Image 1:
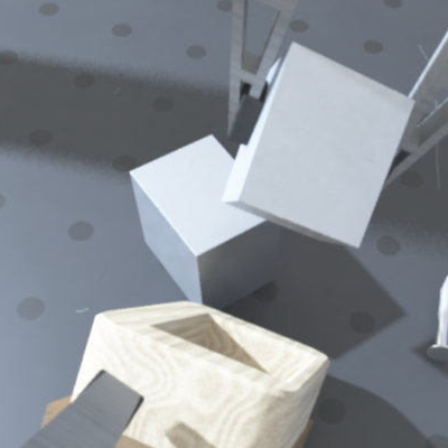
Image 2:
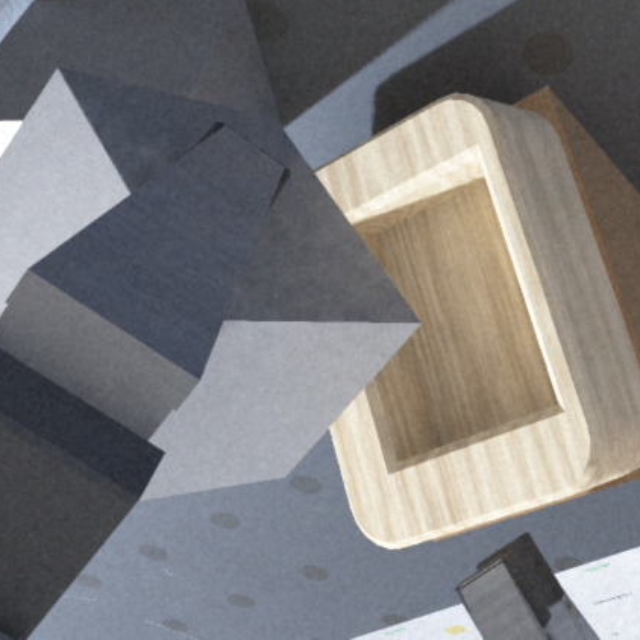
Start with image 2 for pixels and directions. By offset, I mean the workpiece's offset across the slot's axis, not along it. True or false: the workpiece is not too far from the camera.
False
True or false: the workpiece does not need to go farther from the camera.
True
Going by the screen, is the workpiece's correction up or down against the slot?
The correction is down on the screen.
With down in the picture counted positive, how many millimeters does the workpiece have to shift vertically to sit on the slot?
4.8 mm
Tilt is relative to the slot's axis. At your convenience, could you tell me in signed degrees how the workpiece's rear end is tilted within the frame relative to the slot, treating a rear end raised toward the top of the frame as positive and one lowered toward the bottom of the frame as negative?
+2.5°
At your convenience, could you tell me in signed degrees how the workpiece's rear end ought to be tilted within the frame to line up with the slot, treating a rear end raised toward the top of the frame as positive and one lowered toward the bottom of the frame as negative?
-2.5°
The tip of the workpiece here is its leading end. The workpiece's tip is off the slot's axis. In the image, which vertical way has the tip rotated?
Down
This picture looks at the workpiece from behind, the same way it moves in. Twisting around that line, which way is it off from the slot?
Counterclockwise.
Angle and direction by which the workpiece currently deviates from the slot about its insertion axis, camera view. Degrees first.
23.0° counterclockwise
